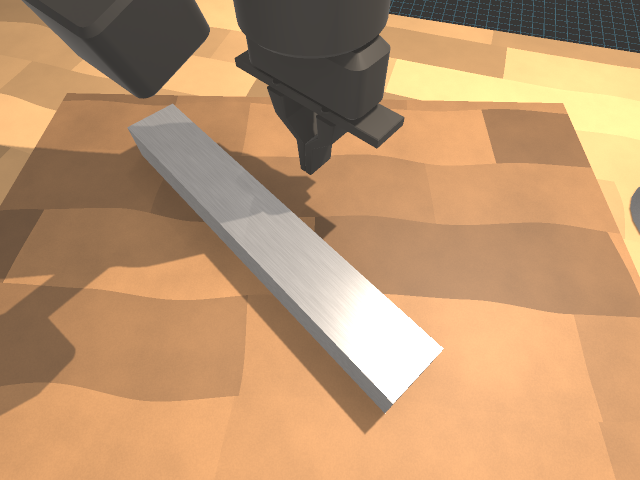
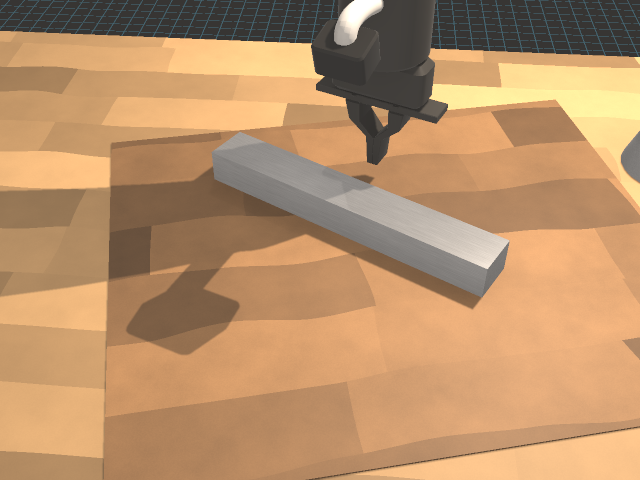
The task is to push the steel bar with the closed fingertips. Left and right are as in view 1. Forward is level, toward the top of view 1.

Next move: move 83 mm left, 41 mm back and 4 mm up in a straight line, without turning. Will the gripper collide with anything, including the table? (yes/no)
yes
